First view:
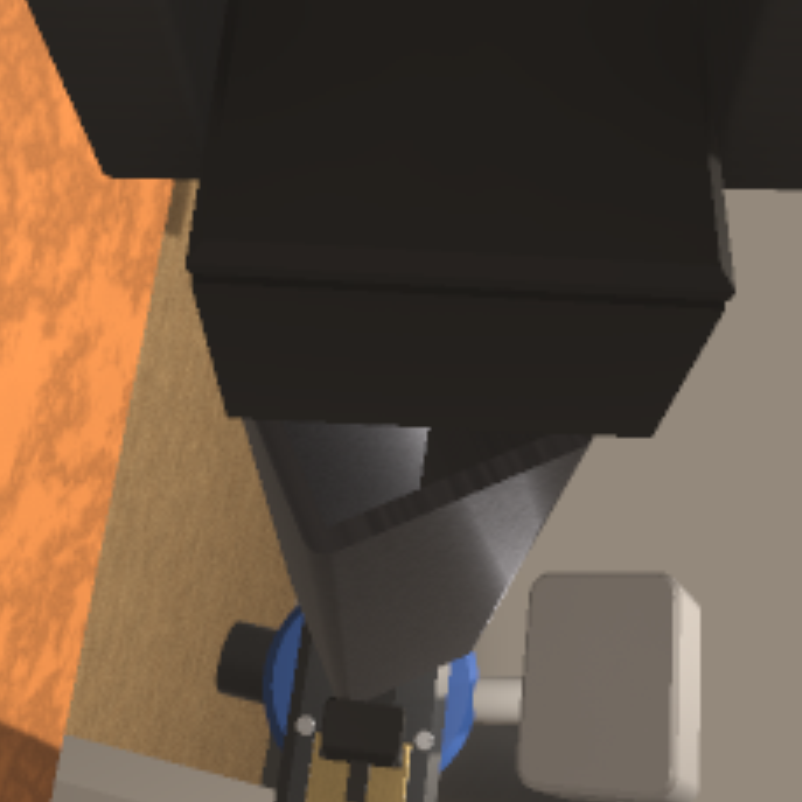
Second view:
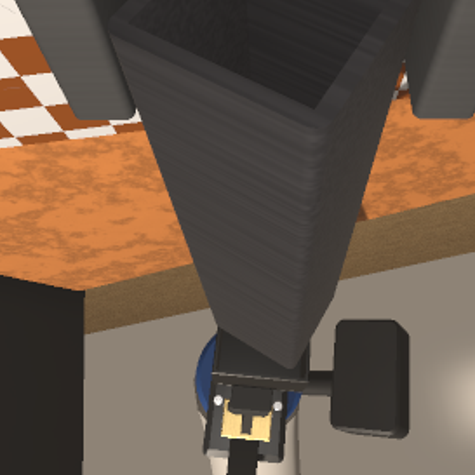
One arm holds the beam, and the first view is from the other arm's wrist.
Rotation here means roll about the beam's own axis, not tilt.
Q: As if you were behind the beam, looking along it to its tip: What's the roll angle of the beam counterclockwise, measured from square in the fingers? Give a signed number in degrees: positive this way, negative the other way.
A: -31

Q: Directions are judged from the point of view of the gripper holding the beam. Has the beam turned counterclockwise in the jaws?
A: No

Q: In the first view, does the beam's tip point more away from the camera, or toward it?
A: Toward

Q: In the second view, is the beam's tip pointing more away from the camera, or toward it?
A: Away

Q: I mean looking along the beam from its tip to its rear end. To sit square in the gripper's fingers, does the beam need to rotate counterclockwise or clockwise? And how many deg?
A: Clockwise, 31 degrees

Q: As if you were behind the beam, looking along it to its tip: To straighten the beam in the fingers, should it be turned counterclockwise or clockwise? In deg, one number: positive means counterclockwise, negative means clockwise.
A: 31
